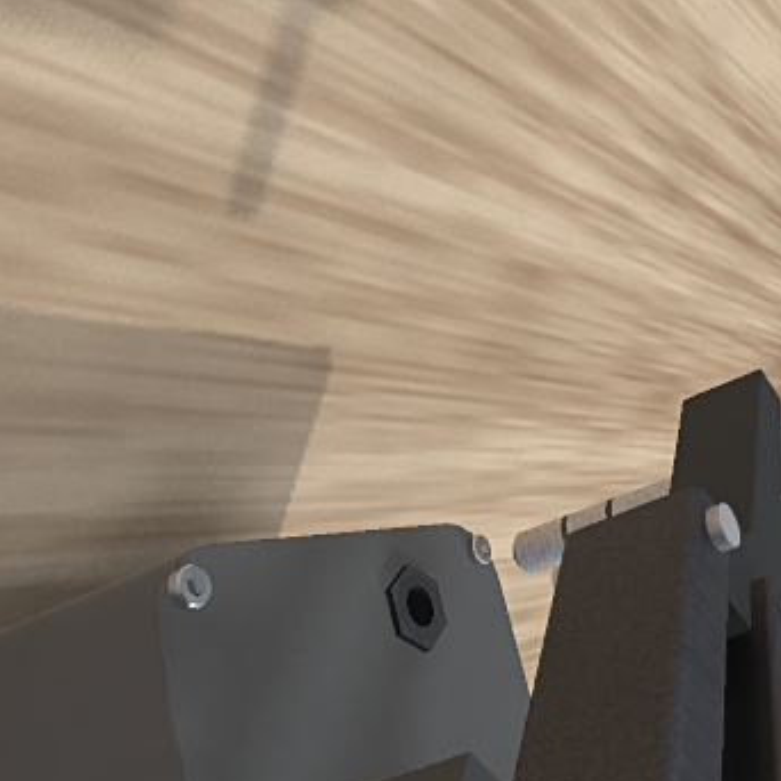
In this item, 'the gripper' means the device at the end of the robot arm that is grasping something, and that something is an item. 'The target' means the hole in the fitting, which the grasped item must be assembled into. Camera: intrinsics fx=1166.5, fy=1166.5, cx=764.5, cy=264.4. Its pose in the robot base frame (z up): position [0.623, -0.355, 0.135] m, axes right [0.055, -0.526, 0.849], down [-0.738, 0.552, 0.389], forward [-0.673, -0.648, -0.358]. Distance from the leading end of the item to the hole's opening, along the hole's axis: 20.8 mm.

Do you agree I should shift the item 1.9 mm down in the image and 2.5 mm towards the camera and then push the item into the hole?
Not yet. That move goes the wrong way. Move the item 1.9 mm down in the image and 2.5 mm away from the camera. Then push it straight in.
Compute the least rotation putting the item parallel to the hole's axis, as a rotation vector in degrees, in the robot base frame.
[0, 1, 1]
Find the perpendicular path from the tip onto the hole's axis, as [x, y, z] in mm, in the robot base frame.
[-2.7, -1.1, 1.1]
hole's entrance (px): (420, 606)
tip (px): (520, 554)
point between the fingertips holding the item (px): (765, 450)
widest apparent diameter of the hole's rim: 42 px
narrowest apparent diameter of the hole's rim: 25 px
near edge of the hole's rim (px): (408, 611)
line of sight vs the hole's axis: 55°
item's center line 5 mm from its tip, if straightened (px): (548, 543)
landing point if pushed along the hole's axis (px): (407, 598)
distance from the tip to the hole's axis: 3.1 mm
